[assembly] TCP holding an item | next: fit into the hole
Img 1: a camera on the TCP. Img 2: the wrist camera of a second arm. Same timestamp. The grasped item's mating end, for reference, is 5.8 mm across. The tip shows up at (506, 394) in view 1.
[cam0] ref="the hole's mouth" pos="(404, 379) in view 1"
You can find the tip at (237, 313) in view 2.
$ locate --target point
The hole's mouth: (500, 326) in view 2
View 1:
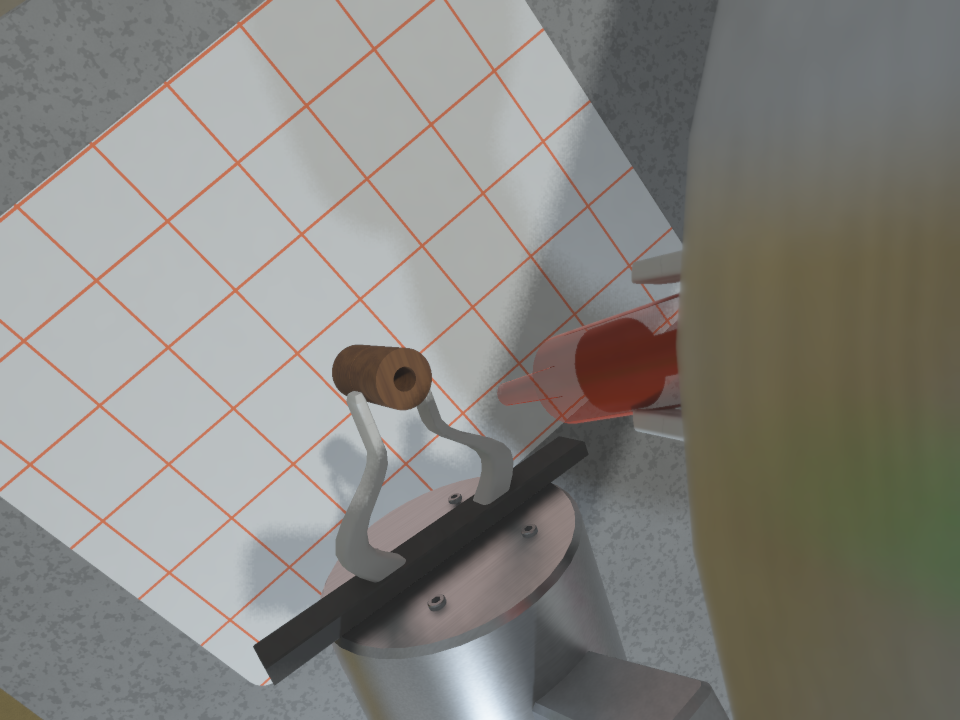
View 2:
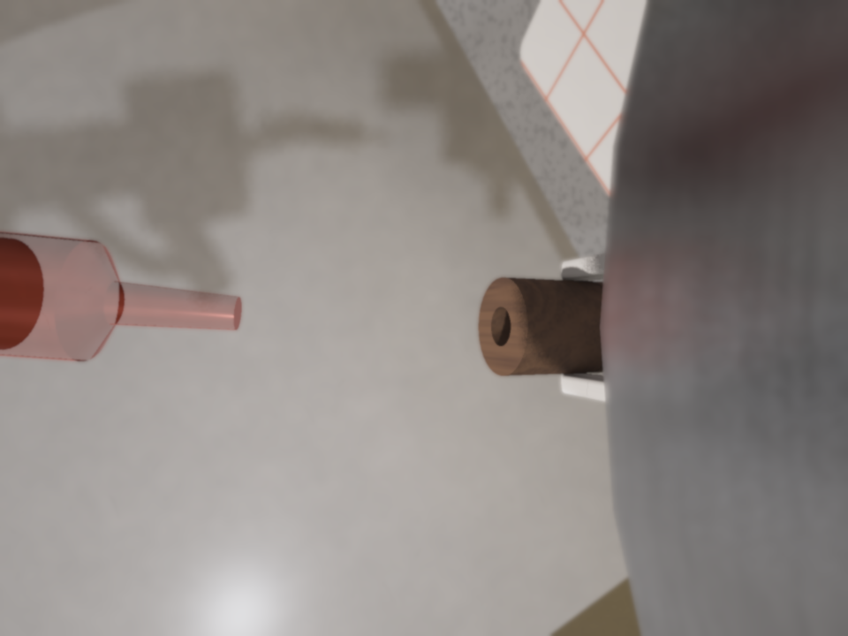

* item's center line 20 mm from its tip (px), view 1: (572, 377)
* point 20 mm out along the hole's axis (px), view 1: (445, 385)
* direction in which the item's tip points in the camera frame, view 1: [-0.55, 0.19, 0.81]
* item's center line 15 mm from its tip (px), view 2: (120, 303)
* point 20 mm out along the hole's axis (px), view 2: (385, 325)
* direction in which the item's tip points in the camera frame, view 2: [0.99, 0.09, 0.13]
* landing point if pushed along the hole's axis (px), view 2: (502, 317)
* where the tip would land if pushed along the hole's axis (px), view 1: (410, 378)
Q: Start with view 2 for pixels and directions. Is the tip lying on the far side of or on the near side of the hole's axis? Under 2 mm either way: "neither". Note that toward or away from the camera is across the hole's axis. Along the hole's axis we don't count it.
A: neither
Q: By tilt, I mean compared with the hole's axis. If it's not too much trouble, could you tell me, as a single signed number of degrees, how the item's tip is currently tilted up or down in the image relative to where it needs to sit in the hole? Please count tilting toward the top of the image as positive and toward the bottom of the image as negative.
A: -4°
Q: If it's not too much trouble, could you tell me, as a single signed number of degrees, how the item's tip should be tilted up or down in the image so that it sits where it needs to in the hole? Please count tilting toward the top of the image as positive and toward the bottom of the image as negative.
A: +4°
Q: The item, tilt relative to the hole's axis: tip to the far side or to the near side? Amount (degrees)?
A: 13° to the near side
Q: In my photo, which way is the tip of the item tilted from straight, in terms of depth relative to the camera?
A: Toward the camera
